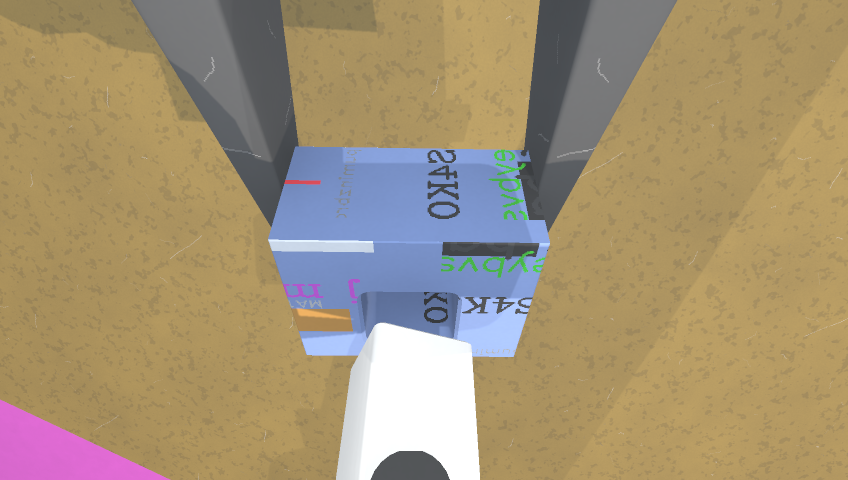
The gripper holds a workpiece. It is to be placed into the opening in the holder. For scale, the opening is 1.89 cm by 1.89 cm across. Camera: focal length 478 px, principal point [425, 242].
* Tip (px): [409, 356]
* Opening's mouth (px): [409, 321]
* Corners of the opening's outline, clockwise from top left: [359, 293], [459, 294], [453, 345], [366, 344]
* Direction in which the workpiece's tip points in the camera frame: [0.01, -0.70, 0.71]
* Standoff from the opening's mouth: 12 mm
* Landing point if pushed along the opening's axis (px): [410, 299]
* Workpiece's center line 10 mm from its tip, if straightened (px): [407, 412]

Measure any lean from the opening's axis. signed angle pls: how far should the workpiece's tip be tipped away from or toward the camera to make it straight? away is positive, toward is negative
-3°

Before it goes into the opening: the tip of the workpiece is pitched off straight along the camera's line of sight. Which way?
Away from the lens

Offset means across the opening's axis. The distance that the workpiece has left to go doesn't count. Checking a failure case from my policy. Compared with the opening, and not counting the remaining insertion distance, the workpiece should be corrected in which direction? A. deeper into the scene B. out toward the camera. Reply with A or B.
A

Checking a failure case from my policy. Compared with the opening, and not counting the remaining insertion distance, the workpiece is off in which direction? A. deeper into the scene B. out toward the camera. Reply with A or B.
B

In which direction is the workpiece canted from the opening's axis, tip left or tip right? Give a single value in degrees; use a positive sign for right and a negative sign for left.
1

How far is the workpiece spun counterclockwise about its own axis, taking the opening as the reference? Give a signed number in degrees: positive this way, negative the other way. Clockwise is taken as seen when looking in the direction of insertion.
-20

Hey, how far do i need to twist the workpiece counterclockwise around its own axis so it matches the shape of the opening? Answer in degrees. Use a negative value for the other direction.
20

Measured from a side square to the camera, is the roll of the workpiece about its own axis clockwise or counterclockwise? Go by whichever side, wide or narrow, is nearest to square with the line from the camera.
Clockwise
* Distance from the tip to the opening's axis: 8 mm
